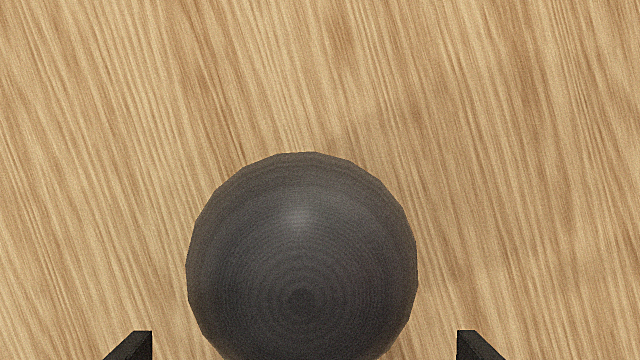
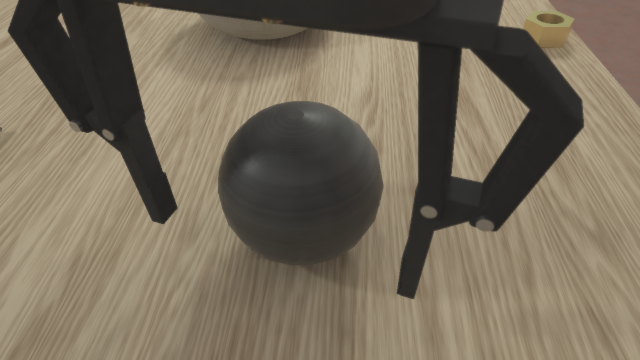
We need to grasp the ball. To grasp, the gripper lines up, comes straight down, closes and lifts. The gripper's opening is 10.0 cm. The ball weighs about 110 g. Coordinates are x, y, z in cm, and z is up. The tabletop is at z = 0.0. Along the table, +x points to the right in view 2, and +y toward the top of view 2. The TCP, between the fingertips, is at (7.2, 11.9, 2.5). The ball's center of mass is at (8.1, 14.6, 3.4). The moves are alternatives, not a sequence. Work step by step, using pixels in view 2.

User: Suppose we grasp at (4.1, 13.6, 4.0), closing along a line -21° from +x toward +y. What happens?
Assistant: Open fingertips: (103, 166) and (315, 222)
Their height above the table: 4.0 cm
Way in: a finger hits the ball at (319, 179).
Answer: A finger hits the ball on the way in.

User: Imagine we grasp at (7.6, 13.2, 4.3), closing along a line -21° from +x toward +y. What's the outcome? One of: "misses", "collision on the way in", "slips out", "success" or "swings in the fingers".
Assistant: Open fingertips: (179, 165) and (412, 224)
Their height above the table: 4.3 cm
Way in: clear.
The fingers overlap it by 2.5 cm from their tips.
Width at the pads: 6.2 cm
Once gripped, the pads press on it about 20° from head-on.
Weight: about 110 g
Center of mass: (301, 183), 1.5 cm horizontally from the middle of where it's gripped
The pads can hold that.
Answer: success

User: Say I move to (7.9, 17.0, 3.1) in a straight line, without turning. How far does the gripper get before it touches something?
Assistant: Path of the gripper's tip: (276, 246) to (298, 155)
Height above the table: 2.5 cm to 3.1 cm
Nothing is in the way.
Answer: All the way

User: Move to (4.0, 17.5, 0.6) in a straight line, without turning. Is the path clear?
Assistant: Path of the gripper's tip: (276, 246) to (227, 187)
Height above the table: 2.5 cm to 0.6 cm
After 2.5 cm, a finger hits the ball at (369, 212).
Answer: No.

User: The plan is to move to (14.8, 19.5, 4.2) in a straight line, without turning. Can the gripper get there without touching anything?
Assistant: Path of the gripper's tip: (276, 246) to (437, 102)
Height above the table: 2.5 cm to 4.2 cm
After 3.6 cm, a finger hits the ball at (232, 158).
Answer: No
